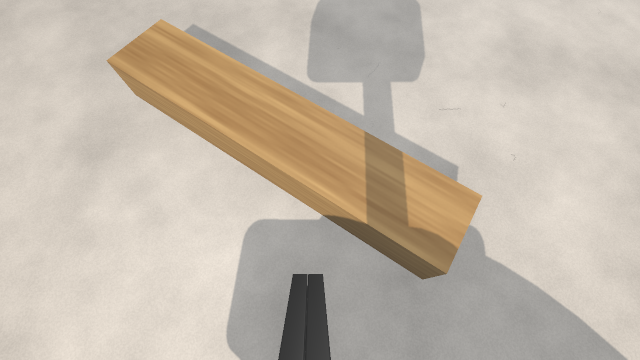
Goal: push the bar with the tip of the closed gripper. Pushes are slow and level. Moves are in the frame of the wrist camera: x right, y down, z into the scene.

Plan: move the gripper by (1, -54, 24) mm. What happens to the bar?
It slides, and turns counterclockwise by about 15° (seen from above).
